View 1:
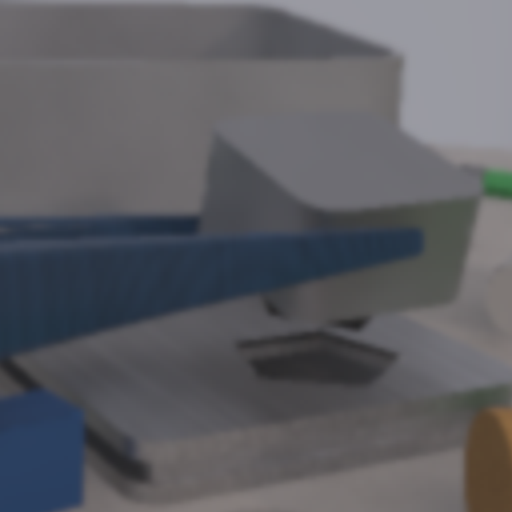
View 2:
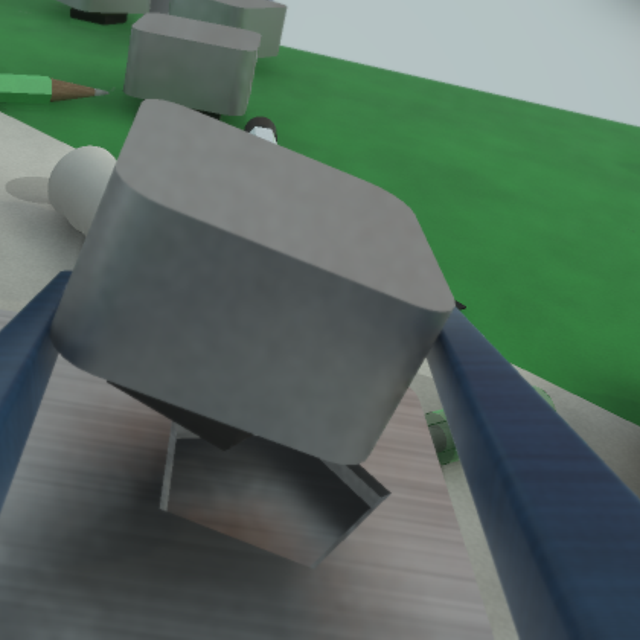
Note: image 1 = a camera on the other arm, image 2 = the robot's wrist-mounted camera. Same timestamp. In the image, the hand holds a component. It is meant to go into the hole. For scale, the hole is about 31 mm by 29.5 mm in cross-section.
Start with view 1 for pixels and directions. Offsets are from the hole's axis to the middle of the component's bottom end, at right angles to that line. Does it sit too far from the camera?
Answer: Yes.
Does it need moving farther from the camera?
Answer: No.
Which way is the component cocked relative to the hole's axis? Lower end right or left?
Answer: left
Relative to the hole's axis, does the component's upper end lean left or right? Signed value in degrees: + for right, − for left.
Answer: 7
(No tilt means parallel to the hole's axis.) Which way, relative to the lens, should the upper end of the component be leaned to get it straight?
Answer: Away from the lens
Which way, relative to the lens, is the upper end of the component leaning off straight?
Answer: Toward the lens
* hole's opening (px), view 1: [316, 357]
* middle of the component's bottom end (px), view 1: [318, 294]
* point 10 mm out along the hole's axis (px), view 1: [319, 308]
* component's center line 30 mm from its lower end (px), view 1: [344, 159]
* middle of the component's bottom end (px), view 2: [196, 377]
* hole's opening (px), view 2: [267, 473]
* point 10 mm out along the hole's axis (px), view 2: [281, 413]
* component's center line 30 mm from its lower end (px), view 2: [282, 197]
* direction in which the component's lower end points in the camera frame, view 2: [-0.39, 0.86, 0.32]
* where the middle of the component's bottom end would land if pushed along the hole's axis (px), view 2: [187, 427]
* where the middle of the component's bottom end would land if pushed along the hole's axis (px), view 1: [316, 335]
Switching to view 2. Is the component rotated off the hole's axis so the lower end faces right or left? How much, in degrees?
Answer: left, 13°
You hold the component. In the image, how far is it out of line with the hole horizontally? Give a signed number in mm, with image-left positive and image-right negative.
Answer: +12.6 mm
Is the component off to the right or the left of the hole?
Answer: It's off to the left.
